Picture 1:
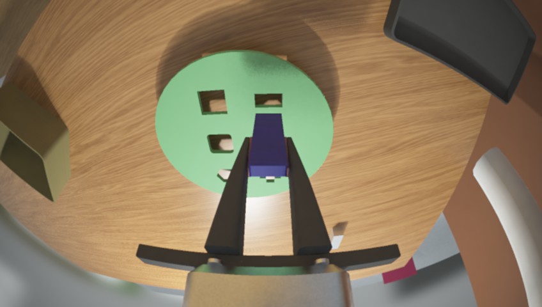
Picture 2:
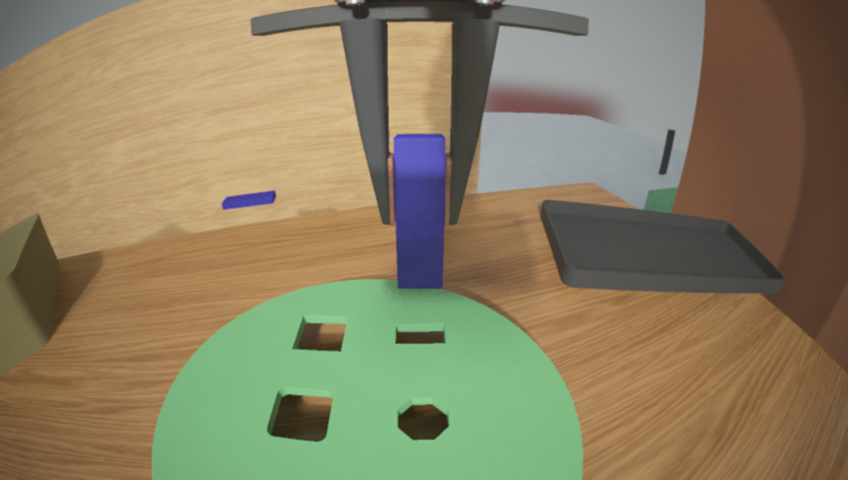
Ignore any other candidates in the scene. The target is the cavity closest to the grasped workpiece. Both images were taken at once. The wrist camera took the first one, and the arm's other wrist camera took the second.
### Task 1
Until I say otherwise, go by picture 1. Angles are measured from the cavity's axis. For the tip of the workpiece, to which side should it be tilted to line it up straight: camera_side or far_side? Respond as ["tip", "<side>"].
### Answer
["tip", "camera_side"]
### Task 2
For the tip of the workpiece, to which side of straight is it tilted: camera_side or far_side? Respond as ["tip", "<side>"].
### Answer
["tip", "far_side"]
